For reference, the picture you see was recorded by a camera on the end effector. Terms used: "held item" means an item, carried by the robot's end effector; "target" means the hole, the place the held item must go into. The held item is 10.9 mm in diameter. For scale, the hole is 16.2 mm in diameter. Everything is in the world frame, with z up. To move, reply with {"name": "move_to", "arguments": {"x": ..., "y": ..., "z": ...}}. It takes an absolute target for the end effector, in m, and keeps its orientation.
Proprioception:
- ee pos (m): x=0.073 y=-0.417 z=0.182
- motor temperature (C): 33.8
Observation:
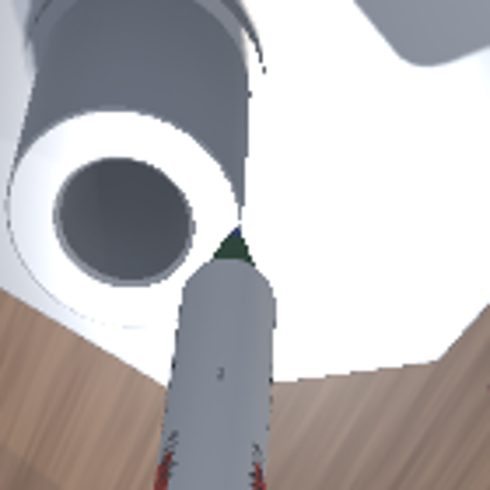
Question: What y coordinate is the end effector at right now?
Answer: -0.417 m

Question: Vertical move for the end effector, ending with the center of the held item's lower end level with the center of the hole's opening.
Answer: {"name": "move_to", "arguments": {"x": 0.073, "y": -0.417, "z": 0.172}}

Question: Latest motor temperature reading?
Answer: 33.8 C
